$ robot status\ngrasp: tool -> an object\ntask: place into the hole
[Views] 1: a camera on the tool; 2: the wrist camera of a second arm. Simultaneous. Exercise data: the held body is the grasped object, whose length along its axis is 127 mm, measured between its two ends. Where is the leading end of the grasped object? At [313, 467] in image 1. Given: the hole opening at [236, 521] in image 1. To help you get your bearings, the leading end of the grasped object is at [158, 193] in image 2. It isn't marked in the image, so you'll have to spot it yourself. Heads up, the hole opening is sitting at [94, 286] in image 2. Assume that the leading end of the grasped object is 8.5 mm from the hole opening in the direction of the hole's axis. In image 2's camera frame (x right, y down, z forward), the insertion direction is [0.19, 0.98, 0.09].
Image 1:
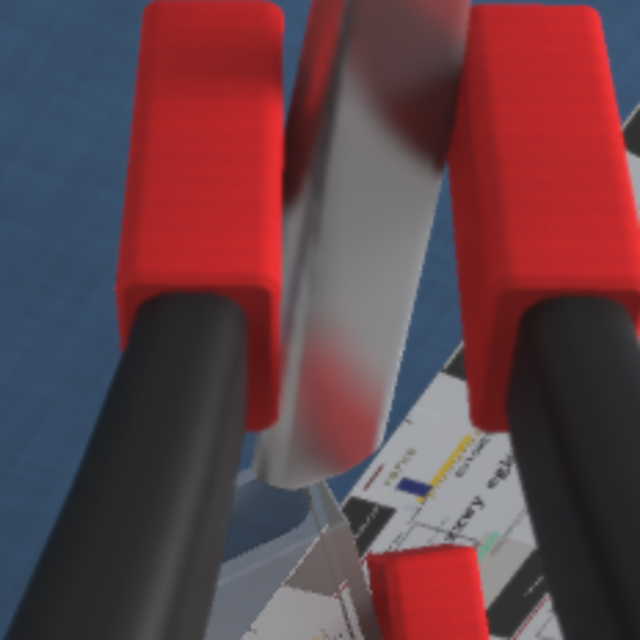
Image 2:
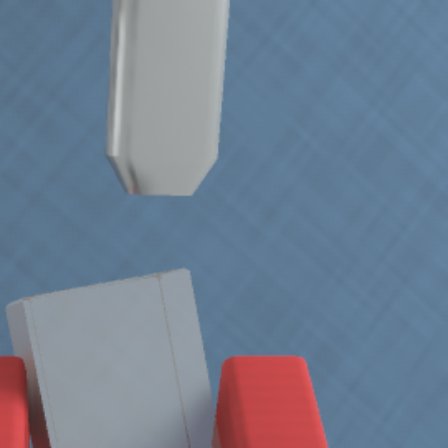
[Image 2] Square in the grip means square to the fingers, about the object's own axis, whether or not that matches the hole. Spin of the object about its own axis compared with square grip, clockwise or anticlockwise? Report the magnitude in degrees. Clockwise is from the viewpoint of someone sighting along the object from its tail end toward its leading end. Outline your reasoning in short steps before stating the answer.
Across its leading end, its midline runs from [126, 193] to [191, 194]
Square in the fingers, that would run from [125, 192] to [193, 195]
So it's rolled about 23° anticlockwise
=> Anticlockwise, 23°
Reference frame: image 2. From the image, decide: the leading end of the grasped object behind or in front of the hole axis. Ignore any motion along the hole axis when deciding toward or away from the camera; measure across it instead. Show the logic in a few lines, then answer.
Image 2: leading end at [158, 193], hole at [94, 286]
Image 1: leading end at [313, 467], hole at [236, 521]
Let g be the gap along the axis, d the offset away from image 2's camera, and s the offset to the right in image 2
s ≈ 9.0 mm
In image 2 it looks 8.6 mm out along the axis: 1.0 g - 0.03 d = 8.6
In image 1 it looks 2.0 mm out along the axis: 0.61 g + 0.77 d - 0.17 s = 2.0
Solving: g = 8.5 mm, d = -2.2 mm
=> In front
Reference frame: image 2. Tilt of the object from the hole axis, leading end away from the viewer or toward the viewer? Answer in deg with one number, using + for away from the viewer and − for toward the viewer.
+11
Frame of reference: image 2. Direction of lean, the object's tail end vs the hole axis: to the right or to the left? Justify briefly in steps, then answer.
Leading end at [158, 193]
10 mm back along its center line: [164, 99]
If it were straight, that would be at [142, 102]
The difference has a component of 21.8 px to the right
At about 9.25 px/mm, that's 21.8 / 9.25 = 2.4 mm
Its tail end leans asin(2.4 / 10) = 14° that way, so its leading end points to the left
=> Right
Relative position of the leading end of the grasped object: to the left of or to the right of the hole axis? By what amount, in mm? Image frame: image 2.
Right, 9.0 mm
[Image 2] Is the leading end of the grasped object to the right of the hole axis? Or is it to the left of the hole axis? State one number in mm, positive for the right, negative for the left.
+9.0
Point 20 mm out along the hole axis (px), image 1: [188, 390]
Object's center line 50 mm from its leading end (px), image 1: [370, 128]
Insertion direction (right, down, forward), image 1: [0.18, 0.73, 0.66]
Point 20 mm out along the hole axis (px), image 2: [61, 109]
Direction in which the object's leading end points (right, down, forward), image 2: [-0.04, 0.96, 0.29]
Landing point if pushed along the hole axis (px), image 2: [172, 270]
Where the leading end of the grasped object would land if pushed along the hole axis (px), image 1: [329, 521]
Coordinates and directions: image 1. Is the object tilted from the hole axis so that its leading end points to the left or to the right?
Left
